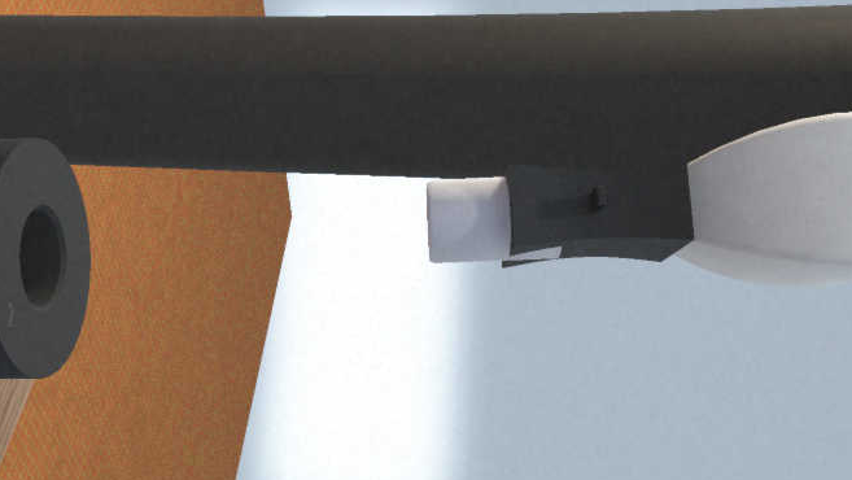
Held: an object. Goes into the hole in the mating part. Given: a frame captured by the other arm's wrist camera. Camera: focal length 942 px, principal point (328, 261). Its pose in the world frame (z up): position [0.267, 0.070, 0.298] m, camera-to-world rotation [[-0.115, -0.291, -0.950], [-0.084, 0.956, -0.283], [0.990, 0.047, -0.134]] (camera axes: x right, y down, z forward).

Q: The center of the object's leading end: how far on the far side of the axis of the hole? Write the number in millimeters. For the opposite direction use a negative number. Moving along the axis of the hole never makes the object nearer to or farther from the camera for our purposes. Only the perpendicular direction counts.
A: 9

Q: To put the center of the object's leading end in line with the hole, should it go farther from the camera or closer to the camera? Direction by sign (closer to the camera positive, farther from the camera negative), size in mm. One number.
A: 9

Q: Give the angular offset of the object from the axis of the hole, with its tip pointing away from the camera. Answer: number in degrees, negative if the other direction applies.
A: -4

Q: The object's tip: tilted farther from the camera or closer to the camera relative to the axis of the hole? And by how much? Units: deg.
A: closer, 4 degrees

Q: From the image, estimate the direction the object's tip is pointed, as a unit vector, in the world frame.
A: [0.03, 0.10, -0.99]

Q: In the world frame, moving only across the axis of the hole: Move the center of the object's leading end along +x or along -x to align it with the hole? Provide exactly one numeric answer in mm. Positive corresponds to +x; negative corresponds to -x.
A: 8

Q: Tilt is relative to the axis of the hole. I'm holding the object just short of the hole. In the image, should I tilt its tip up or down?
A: Up

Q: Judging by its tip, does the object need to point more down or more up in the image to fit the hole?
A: up

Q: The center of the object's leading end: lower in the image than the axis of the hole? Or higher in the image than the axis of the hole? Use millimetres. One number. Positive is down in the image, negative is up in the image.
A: -2

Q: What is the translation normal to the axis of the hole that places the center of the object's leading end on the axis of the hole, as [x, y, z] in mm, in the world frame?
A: [7.5, 4.4, 0.1]
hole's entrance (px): (44, 258)
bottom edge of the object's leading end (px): (429, 263)
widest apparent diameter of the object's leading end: 83 px
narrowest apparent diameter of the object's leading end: 3 px
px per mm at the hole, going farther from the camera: 7.8
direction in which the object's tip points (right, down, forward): [-1.00, 0.04, 0.08]
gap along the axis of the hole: 21 mm
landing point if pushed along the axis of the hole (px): (101, 227)
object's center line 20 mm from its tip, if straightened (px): (771, 216)
